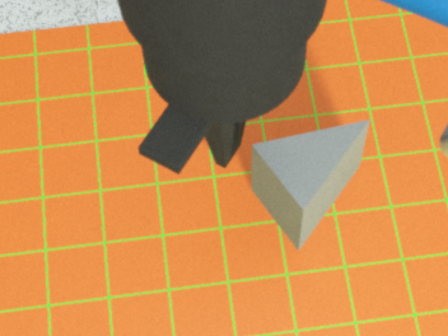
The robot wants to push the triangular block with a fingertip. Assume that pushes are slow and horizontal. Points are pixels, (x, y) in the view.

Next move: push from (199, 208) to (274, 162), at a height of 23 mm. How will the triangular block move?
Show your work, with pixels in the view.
In the view, it goes mostly right.
The center of mass is at (306, 180).
The push's line passes above the center of mass.
Pushing right, above the center of mass, turns it clockwise.
Answer: It slides, and turns clockwise by about 35° (seen from above).
